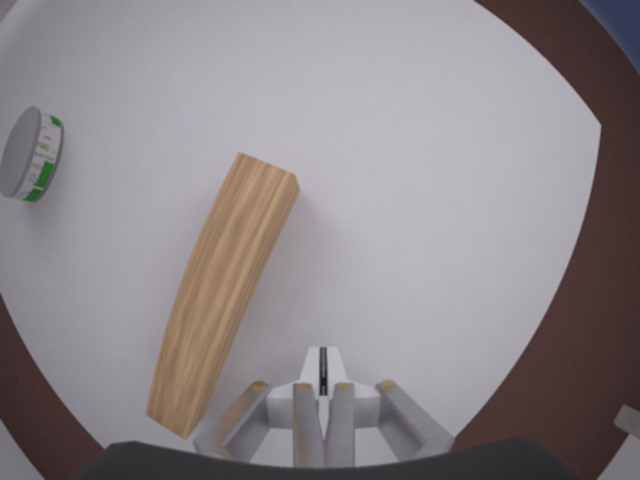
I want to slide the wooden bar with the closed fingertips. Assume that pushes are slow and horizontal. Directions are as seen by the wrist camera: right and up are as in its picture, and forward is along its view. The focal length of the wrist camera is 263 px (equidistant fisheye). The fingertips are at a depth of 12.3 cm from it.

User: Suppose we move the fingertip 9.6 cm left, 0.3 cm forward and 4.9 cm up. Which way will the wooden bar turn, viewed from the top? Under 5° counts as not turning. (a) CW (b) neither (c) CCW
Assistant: c

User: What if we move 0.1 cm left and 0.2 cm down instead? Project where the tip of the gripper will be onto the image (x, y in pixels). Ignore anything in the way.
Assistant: [321, 362]
